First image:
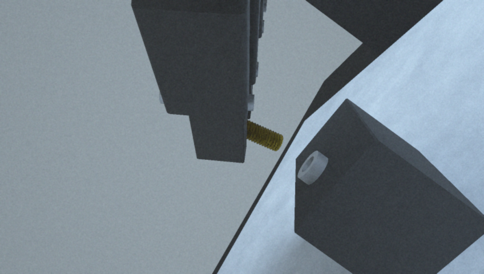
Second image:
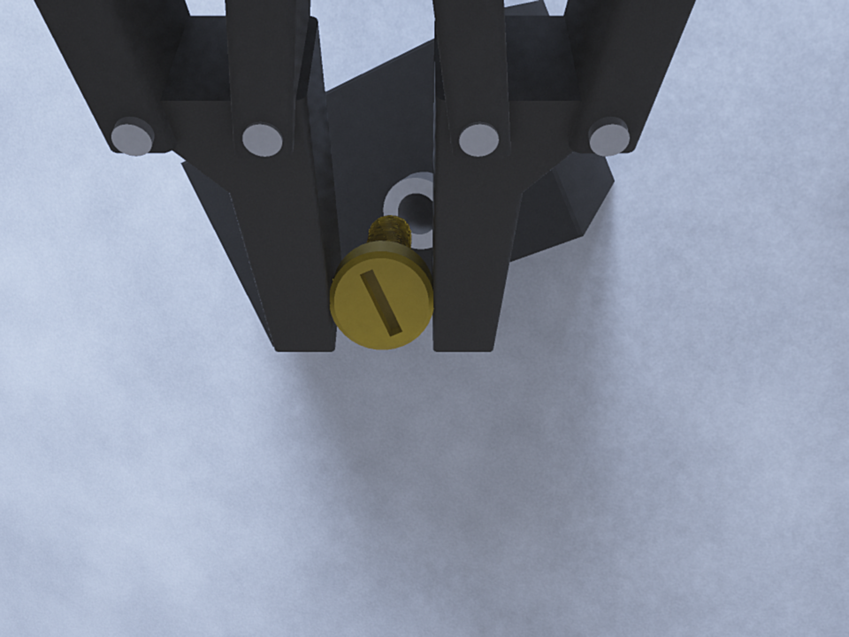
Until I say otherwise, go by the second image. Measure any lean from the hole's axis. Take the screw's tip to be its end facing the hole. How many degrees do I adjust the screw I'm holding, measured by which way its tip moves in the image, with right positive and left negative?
18°
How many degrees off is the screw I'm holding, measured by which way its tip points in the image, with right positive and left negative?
-18°
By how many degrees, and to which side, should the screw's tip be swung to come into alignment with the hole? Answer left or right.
18 degrees, right
